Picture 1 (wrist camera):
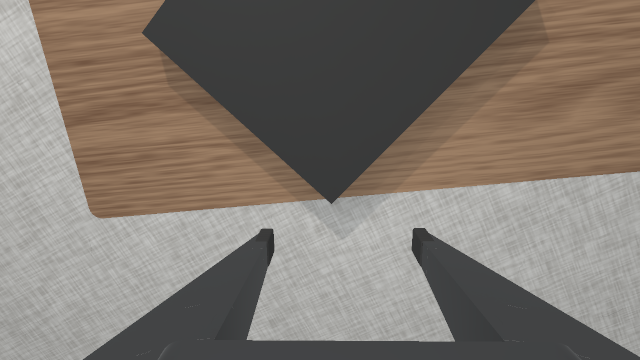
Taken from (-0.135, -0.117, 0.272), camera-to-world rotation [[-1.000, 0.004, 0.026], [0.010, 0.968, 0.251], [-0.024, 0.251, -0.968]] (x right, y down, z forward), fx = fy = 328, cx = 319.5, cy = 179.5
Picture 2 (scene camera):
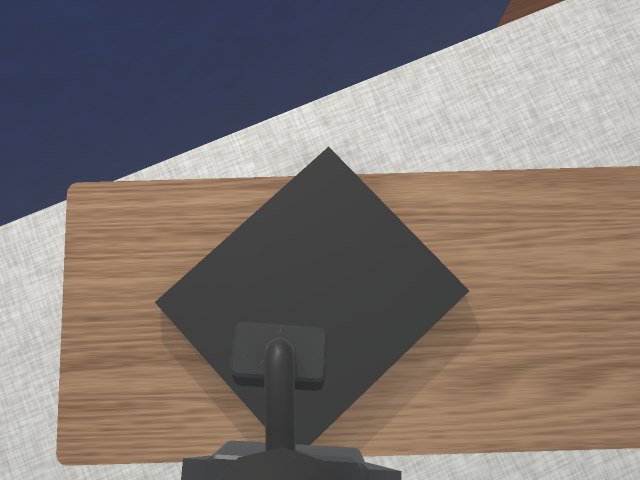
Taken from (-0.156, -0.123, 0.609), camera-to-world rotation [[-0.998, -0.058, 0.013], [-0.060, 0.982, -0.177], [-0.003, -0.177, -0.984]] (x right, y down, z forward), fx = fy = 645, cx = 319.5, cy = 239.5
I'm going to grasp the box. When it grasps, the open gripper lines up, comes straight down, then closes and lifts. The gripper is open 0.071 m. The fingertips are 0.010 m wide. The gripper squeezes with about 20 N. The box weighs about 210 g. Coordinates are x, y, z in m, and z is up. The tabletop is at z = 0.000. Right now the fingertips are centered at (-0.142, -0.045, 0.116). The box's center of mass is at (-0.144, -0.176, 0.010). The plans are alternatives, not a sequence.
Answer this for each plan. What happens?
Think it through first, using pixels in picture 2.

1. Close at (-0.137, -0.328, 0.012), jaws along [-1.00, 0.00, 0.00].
Open fingertips: (278, 137) and (351, 141)
Their height above the table: 0.012 m
Way in: clear.
Between the pads: nothing. They close 0.004 m to the side of it.
Answer: The fingers miss it, and close on air.

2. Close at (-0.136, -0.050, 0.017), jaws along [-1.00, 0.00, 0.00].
Open fingertips: (254, 435) and (334, 440)
Their height above the table: 0.017 m
Way in: clear.
The fingers overlap it by 0.003 m from their tips.
They meet a corner or a slope.
That's too steep for friction to hold.
Answer: It slips out as the fingers close.
